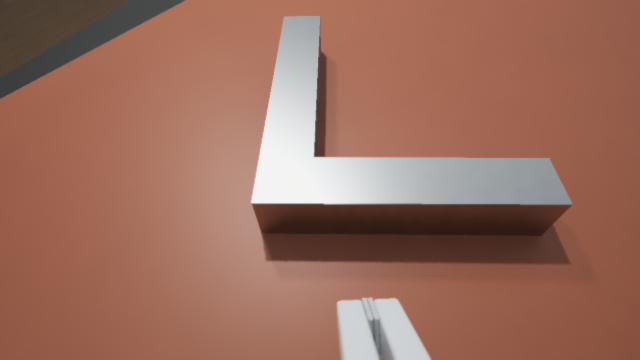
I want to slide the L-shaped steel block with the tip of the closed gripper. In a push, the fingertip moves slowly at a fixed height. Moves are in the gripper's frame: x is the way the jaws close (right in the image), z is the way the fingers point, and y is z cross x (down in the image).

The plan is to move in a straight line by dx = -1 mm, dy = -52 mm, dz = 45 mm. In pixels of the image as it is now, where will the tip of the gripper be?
[348, 158]

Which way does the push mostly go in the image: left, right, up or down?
up

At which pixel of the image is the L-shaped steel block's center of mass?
[342, 137]

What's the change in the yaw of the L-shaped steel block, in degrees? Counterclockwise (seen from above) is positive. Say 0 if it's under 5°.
0

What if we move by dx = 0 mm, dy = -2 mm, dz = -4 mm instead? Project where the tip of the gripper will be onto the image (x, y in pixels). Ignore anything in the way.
[368, 314]

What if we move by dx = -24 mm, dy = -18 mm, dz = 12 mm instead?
[295, 254]

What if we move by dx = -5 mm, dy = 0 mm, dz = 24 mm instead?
[348, 288]
